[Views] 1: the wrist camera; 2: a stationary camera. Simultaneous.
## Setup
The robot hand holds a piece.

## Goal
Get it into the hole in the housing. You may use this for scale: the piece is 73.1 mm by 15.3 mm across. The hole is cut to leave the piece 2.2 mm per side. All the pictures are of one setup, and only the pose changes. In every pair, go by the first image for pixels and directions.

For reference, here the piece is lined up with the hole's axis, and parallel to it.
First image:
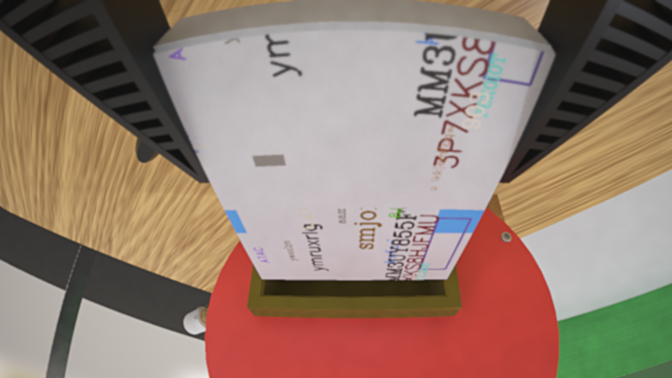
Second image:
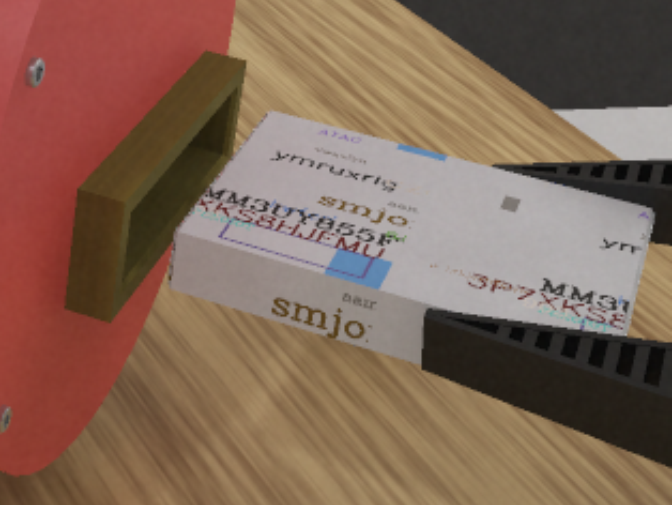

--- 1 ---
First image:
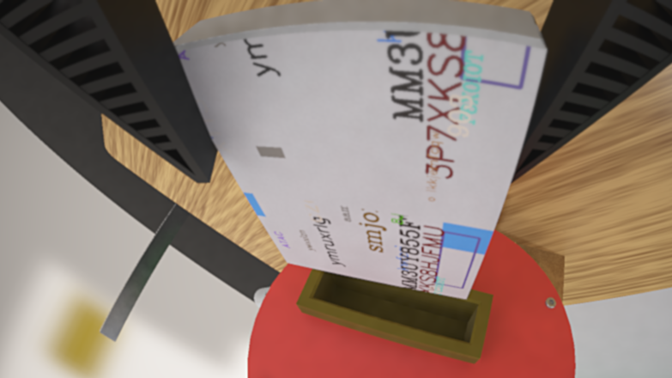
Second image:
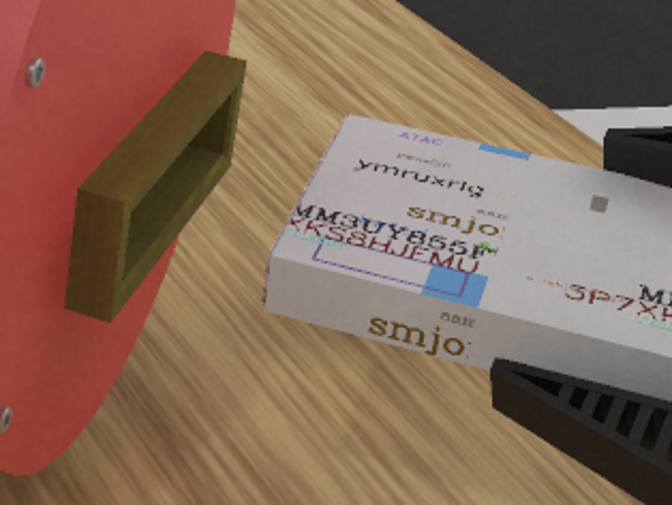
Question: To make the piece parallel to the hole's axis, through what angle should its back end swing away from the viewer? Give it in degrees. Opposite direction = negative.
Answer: 1.1
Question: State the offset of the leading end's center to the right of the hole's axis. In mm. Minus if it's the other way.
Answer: -6.7
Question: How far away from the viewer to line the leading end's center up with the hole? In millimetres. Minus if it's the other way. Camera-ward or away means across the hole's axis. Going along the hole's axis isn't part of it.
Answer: -3.8
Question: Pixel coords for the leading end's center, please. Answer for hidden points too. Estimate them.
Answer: (377, 264)
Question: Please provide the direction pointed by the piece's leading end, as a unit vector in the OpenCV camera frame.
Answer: [0.14, 0.51, 0.85]

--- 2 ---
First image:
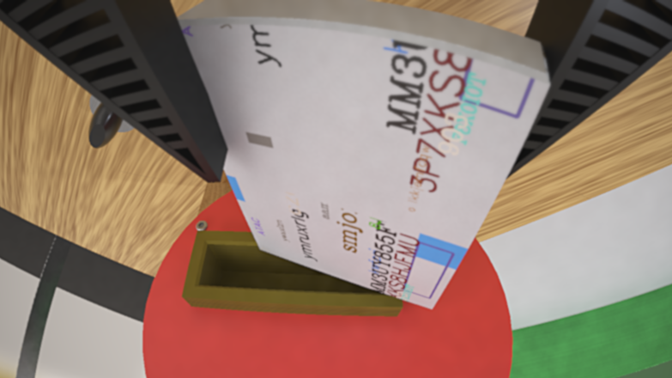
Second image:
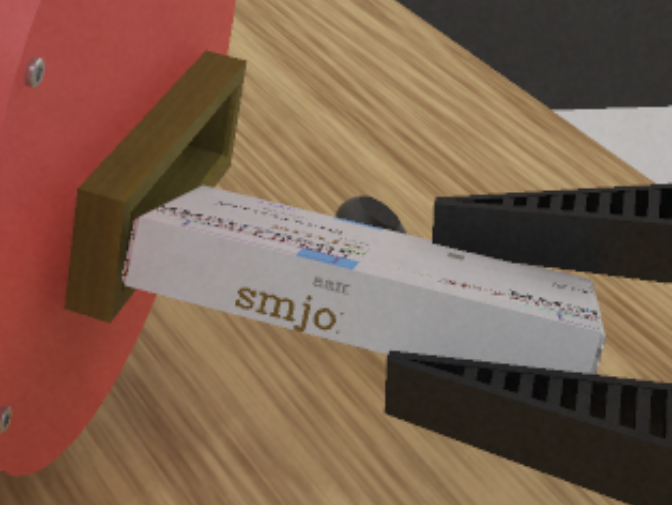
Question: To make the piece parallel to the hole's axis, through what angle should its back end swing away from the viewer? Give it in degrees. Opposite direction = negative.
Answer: -0.5
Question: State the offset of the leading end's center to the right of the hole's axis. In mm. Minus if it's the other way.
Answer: 23.3
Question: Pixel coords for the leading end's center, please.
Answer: (348, 263)
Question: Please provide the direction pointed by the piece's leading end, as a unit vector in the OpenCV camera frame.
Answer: [0.00, 0.50, 0.87]

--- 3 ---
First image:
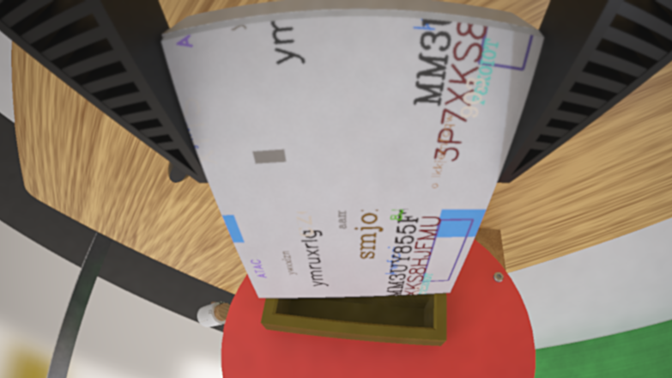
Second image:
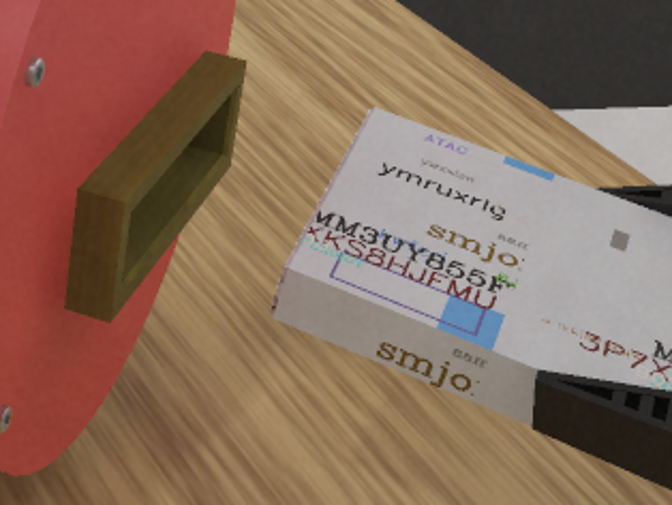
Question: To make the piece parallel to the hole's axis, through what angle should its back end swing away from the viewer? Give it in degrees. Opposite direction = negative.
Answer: -7.4
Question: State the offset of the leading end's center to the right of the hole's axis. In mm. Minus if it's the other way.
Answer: -0.8
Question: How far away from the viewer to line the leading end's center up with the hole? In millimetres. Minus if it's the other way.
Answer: 4.0
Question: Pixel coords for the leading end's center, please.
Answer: (354, 280)
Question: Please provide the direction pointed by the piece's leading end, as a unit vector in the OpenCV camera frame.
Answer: [0.00, 0.61, 0.80]
